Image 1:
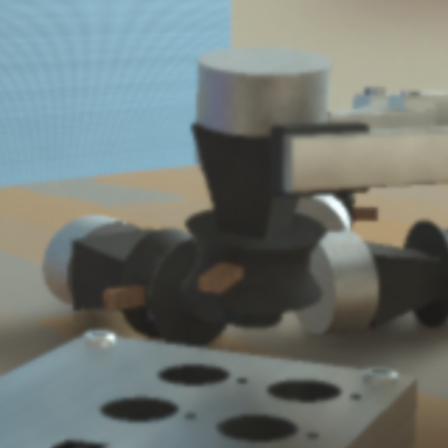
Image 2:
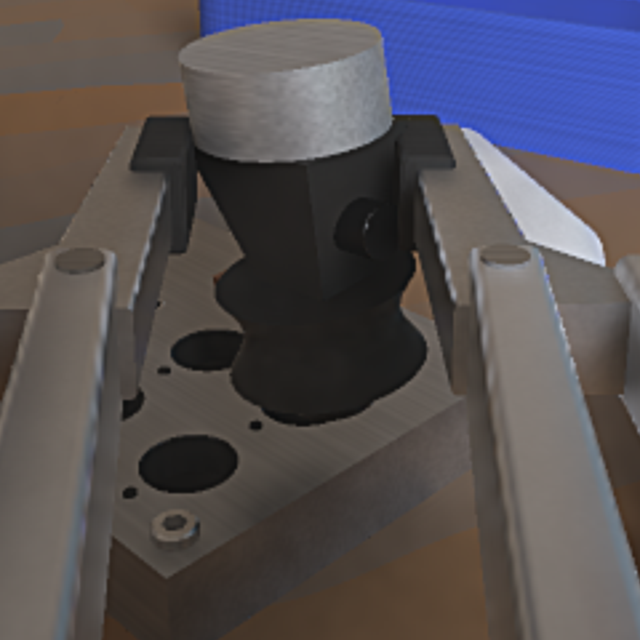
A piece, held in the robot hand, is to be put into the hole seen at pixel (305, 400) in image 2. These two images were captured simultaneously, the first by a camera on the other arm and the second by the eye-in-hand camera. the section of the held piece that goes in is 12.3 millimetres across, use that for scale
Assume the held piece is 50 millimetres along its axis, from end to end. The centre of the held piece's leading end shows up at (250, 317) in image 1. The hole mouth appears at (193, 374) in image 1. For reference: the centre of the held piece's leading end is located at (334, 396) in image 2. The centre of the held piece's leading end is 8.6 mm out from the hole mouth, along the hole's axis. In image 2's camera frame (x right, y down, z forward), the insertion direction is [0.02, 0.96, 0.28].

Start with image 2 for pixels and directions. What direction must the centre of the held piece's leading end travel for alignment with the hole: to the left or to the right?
left

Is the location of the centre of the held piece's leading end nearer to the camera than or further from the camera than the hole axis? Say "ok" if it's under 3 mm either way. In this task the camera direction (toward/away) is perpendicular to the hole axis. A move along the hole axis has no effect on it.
nearer

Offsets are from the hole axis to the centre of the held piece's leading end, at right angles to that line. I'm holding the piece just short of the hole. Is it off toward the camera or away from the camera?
It's off toward the camera.

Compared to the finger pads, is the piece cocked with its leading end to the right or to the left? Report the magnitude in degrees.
right, 8.3°

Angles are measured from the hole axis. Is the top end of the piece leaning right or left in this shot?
Left.

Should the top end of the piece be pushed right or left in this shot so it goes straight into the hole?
Right.
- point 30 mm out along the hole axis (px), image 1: (194, 215)
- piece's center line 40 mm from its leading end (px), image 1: (262, 112)
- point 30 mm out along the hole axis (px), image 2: (299, 212)
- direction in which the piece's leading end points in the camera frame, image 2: [0.14, 0.95, 0.28]
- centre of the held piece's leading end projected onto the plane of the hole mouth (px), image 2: (335, 451)
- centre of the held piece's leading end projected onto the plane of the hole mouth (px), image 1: (250, 361)
